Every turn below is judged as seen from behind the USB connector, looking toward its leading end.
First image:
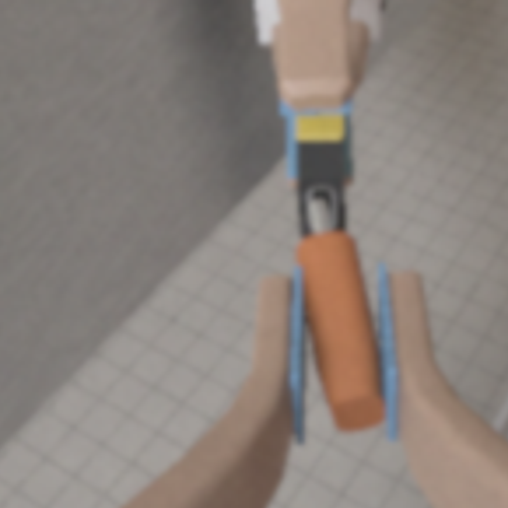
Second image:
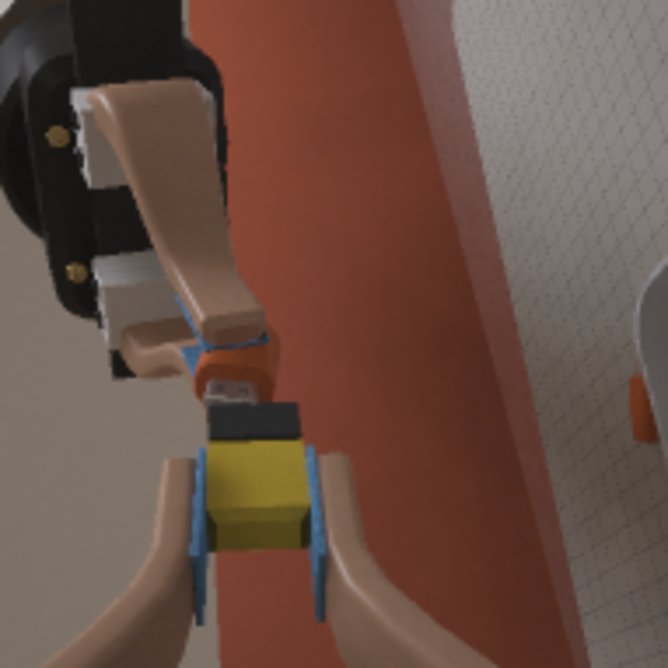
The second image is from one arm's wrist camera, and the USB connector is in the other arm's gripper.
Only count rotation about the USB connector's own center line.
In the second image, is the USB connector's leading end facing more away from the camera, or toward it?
toward
